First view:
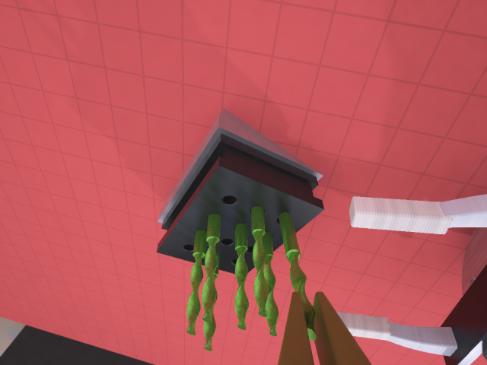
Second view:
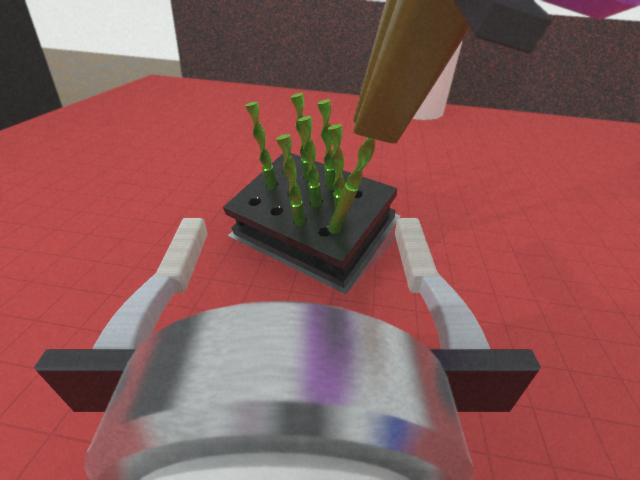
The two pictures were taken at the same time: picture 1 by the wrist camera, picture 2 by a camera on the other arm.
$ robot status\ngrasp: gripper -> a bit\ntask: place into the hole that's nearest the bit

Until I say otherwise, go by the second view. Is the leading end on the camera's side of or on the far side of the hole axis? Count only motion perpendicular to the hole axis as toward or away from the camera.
camera's side

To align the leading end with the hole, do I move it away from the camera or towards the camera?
away

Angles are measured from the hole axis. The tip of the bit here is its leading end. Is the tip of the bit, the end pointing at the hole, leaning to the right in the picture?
No

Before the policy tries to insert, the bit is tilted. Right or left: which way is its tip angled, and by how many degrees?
Left, 19.3 degrees

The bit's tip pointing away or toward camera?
away

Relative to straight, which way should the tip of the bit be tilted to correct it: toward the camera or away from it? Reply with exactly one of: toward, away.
toward

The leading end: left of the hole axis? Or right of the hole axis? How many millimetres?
right, 5 mm
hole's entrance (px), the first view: (283, 220)
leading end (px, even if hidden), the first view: (285, 216)
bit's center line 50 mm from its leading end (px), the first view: (301, 290)
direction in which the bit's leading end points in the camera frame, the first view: [0.00, -0.44, 0.90]
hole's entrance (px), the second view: (324, 231)
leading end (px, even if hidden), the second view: (333, 230)
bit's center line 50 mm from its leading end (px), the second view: (366, 150)
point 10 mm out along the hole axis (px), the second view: (323, 217)
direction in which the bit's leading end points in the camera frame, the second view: [-0.24, 0.63, 0.74]
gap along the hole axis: 1 mm
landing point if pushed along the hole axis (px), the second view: (333, 231)
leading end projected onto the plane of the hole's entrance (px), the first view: (284, 215)

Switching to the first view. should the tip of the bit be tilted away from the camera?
no

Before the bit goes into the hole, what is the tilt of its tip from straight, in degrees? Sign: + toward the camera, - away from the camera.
-19.2°
